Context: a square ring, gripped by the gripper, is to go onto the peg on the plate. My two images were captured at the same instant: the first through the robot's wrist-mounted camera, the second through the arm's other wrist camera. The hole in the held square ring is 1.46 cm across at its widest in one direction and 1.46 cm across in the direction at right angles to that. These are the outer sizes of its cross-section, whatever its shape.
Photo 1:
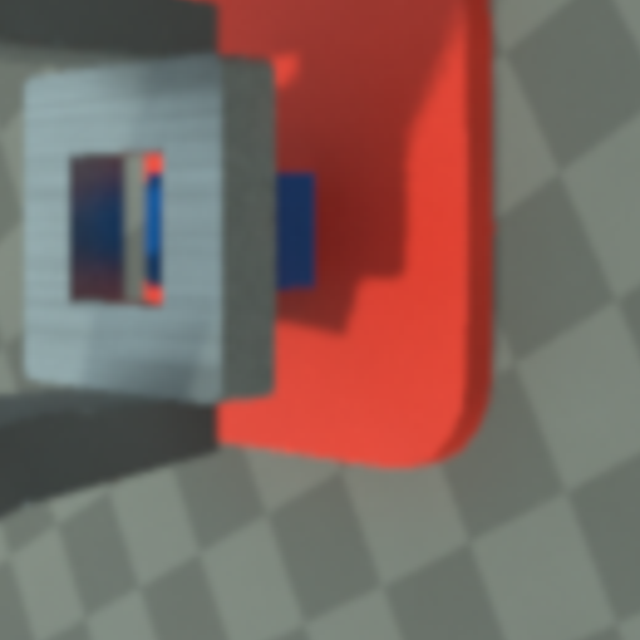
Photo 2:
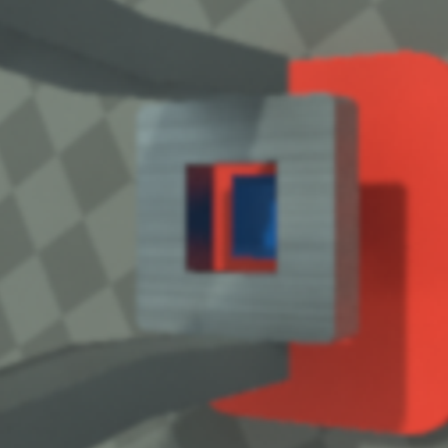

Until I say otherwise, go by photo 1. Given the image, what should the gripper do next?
It's lined up and straight, so slide it straight on.
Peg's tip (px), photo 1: (171, 230)
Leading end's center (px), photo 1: (170, 228)
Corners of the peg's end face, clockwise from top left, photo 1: (145, 188), (199, 186), (199, 274), (145, 272)
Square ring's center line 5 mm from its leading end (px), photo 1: (130, 228)
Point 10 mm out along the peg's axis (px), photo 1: (89, 230)
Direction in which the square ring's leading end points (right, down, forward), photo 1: [0.80, 0.00, 0.60]
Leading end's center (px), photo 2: (258, 218)
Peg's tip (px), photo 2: (259, 216)
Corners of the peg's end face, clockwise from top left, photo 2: (233, 185), (285, 184), (285, 247), (233, 247)
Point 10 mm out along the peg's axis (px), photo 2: (216, 216)
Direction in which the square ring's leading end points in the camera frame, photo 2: [0.58, 0.00, 0.82]
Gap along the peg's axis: 0.2 mm
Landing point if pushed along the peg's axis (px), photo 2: (259, 218)
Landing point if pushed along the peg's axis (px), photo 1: (171, 228)

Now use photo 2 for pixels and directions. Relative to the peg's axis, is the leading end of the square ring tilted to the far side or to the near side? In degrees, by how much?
0°

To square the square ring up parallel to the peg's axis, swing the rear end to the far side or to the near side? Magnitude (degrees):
0°
